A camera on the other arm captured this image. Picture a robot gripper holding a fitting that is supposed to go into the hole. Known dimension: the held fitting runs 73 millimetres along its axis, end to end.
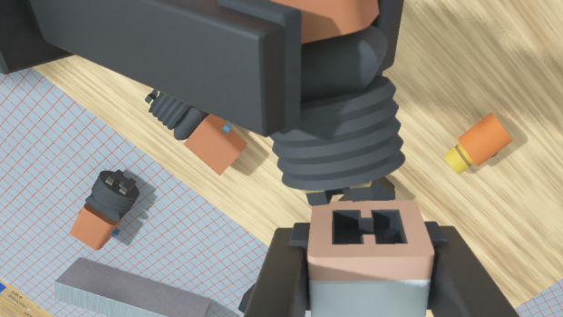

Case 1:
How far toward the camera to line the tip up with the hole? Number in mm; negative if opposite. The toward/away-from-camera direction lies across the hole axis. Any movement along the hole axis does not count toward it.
-0.5
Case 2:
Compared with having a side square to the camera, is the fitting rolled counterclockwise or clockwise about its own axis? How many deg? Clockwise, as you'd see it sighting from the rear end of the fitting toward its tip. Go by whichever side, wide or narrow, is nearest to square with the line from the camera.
16 degrees clockwise
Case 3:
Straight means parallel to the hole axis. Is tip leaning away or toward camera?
away
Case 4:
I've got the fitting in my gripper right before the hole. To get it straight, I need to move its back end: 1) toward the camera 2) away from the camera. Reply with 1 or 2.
2
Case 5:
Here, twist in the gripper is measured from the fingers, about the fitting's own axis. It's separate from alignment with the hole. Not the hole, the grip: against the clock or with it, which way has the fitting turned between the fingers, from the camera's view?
against
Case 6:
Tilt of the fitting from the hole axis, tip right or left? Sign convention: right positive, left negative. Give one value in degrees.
12
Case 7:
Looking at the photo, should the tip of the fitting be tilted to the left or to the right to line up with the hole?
To the left.
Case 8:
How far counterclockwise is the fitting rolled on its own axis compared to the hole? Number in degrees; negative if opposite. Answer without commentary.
-12
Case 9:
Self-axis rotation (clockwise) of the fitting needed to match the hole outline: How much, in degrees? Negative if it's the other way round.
-12
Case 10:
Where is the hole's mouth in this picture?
(367, 225)
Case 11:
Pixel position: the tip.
(346, 188)
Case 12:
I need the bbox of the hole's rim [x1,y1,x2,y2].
[333, 210, 404, 243]
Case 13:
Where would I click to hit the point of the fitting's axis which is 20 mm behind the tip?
(330, 116)
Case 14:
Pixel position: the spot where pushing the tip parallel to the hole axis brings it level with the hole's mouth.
(346, 226)
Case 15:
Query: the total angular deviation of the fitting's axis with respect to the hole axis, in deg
12
